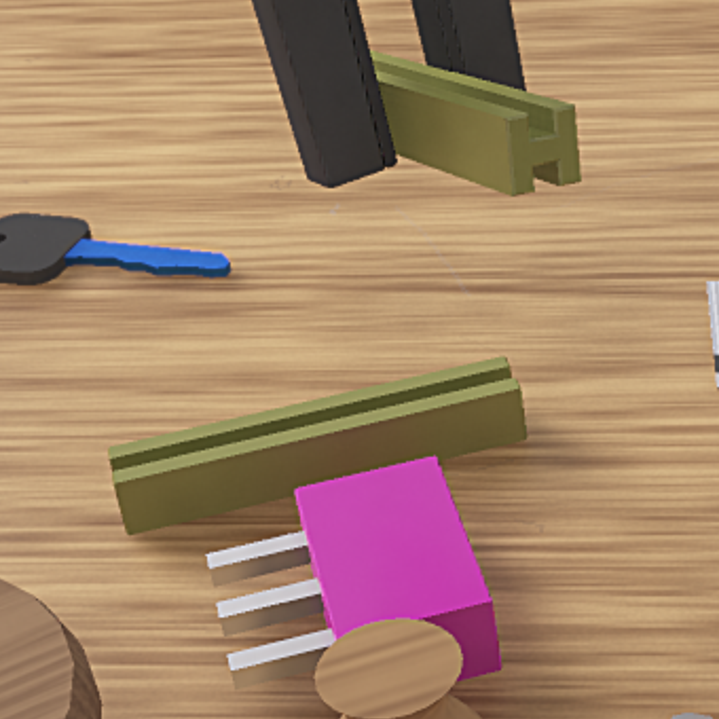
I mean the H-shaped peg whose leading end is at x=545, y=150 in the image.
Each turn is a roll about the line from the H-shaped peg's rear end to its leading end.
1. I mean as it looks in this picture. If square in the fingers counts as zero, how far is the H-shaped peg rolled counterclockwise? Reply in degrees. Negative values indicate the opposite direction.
-7.9
